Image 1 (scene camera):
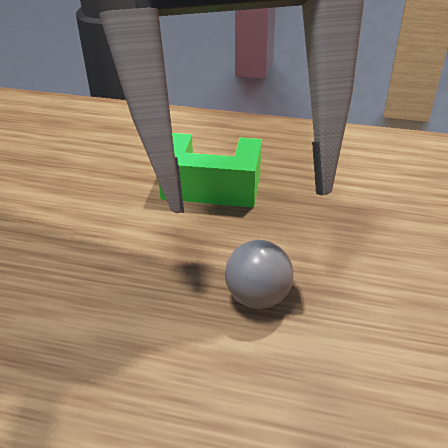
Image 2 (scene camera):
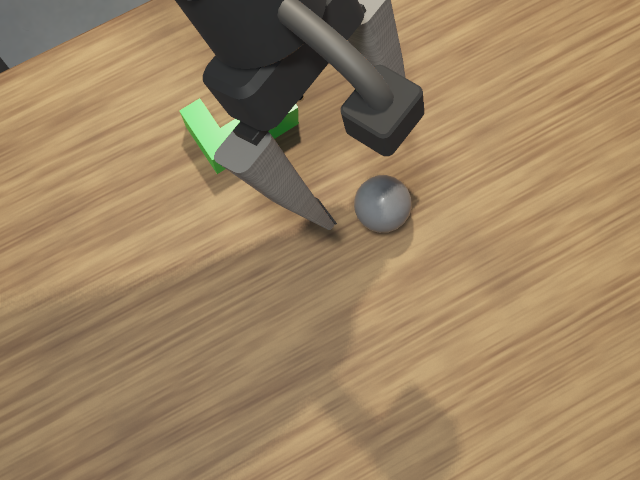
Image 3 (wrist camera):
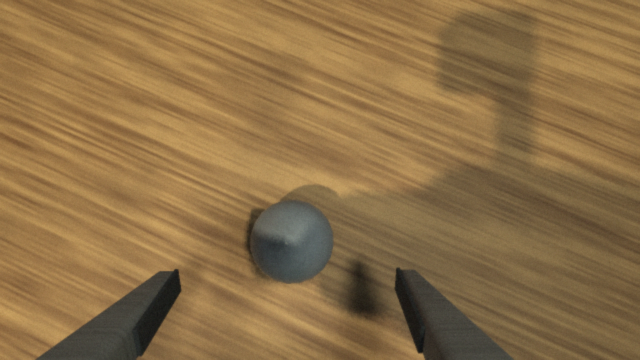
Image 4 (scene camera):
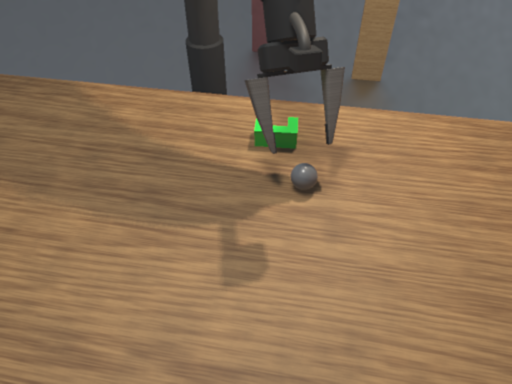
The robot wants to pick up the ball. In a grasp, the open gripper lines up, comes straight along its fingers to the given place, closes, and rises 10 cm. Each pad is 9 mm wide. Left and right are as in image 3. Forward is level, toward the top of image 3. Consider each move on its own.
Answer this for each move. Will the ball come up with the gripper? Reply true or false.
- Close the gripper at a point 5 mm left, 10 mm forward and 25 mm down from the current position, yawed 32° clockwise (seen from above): false
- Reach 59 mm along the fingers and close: true
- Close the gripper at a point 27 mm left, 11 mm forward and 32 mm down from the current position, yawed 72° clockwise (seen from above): false
